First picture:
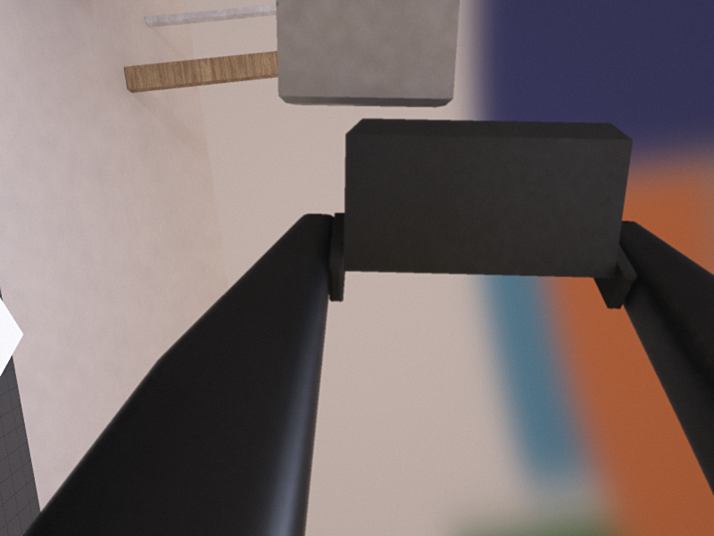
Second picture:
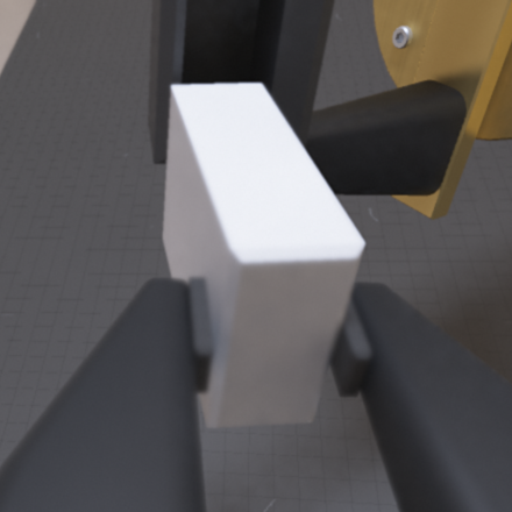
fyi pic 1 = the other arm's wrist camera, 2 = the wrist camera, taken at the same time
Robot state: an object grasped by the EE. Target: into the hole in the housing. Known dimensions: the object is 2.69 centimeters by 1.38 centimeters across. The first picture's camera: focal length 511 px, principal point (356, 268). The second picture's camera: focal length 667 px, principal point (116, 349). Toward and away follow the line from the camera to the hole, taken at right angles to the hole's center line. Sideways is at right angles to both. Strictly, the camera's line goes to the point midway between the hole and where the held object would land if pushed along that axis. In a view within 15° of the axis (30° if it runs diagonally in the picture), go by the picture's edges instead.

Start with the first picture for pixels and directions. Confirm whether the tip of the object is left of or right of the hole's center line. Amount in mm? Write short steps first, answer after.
Tip at (365, 105), hole at (477, 125)
Gap along the axis ≈ 3.0 mm
Pushed straight in, it lands at (365, 123)
Its miss has a component of 111.7 px left
Scale that way ≈ 6.07 px/mm
Offset = 111.7 / 6.07 = 18.4 mm
Answer: left, 18.4 mm
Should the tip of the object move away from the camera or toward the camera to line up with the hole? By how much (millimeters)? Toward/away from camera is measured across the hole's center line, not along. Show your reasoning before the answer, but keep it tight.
The first picture: tip at (365, 105), hole at (477, 125)
The second picture: tip at (207, 164), hole at (231, 42)
Let g be the gap along the axis, d the offset away from the first picture's camera, and s the offset to the right in the first picture
s ≈ -18.4 mm
In the first picture it looks 3.0 mm out along the axis: 1.0 g - 0.05 d - 0.01 s = 3.0
In the second picture it looks -11.5 mm across the axis (right is positive): -0.8 d + 0.6 s = -11.5
Solving: g = 2.8 mm, d = 0.6 mm
Answer: toward, 0.6 mm
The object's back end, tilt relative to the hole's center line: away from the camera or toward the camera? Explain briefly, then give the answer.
Tip at (365, 105)
10 mm back along its center line: (367, 40)
If it were straight, that would be at (367, 41)
The difference has a component of 0.8 px toward the camera
At about 1.43 px/mm, that's 0.8 / 1.43 = 0.6 mm
Its back end leans asin(0.6 / 10) = 3° that way, so its tip points away from the camera
Answer: toward
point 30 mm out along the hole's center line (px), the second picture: (268, 123)
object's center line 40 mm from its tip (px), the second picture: (264, 313)
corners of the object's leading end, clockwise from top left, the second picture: (176, 89), (252, 87), (233, 228), (167, 230)
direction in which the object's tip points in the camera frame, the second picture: [-0.07, -0.66, 0.75]
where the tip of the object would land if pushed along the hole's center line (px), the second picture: (205, 156)
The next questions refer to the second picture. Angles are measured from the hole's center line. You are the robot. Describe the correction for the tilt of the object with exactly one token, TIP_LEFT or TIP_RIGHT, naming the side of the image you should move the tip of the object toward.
TIP_RIGHT
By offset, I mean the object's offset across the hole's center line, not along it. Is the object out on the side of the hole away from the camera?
Yes
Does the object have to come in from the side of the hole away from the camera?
Yes
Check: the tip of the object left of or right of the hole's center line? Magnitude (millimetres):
left, 9.6 mm
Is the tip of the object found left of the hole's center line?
yes
